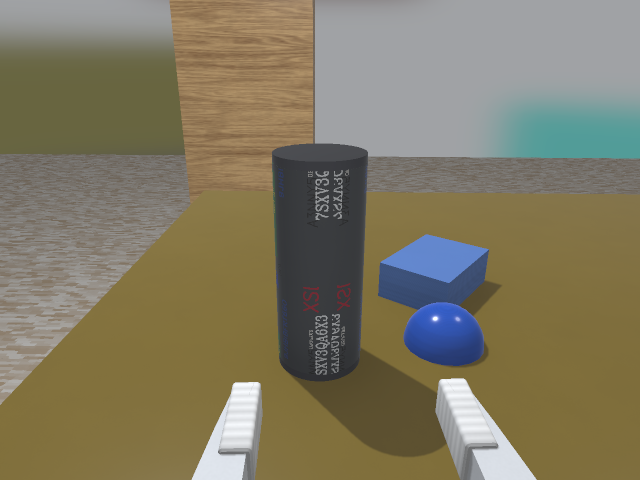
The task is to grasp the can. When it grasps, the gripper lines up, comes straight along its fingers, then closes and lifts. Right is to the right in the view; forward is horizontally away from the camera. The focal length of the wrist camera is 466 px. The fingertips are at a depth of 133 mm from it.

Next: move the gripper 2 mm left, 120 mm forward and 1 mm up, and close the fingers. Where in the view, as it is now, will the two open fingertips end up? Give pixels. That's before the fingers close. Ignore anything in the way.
(284, 240) and (379, 239)

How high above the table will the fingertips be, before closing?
93 mm

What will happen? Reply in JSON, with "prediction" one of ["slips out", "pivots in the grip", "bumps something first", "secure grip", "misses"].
{"prediction": "misses"}

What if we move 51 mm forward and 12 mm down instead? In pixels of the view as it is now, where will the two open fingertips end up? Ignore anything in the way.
(278, 334) and (404, 332)

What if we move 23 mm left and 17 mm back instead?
(163, 444) and (362, 440)
